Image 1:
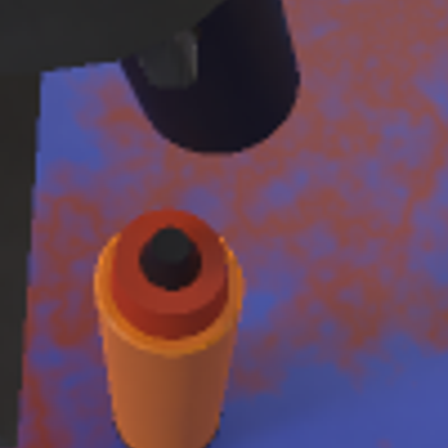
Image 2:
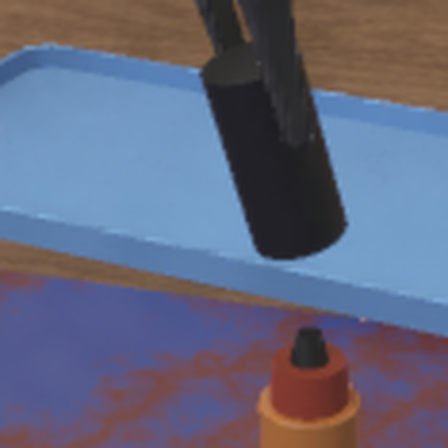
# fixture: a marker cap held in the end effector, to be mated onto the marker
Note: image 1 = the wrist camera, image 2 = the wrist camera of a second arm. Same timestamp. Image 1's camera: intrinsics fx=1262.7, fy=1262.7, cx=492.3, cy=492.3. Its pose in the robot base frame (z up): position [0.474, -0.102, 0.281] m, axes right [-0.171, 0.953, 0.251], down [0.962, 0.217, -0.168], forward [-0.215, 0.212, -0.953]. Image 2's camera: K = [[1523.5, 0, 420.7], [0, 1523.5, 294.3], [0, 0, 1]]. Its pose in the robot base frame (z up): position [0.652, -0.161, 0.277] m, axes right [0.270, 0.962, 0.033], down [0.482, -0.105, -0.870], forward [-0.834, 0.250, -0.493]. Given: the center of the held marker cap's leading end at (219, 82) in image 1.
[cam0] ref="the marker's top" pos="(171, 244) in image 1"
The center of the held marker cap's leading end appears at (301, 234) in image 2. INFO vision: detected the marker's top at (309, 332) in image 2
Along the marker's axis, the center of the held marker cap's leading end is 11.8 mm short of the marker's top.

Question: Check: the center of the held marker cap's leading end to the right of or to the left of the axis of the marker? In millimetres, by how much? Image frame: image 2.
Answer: Left, 1.4 mm
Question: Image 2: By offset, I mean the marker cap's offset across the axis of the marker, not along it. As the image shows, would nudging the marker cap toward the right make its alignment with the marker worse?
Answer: No
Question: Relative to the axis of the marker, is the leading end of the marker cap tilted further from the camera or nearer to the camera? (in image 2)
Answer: Further
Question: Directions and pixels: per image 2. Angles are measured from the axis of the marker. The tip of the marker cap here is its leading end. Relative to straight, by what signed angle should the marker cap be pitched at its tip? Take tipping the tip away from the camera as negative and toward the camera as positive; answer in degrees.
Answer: +3°
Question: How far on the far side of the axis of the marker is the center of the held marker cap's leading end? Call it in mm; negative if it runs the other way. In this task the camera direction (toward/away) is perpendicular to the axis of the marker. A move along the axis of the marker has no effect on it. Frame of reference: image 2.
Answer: 15.6
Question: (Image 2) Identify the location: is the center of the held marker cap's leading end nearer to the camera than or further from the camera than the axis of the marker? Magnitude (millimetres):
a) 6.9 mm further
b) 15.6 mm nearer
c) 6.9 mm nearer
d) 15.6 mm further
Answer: d
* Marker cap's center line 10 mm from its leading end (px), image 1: (200, 30)
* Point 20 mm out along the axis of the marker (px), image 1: (172, 175)
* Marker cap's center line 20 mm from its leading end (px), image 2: (273, 140)
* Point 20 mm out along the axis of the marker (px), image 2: (309, 234)
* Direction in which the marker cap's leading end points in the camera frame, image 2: [0.21, 0.82, 0.53]
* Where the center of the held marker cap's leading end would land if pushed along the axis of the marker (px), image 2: (301, 290)
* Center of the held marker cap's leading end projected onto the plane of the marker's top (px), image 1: (215, 129)
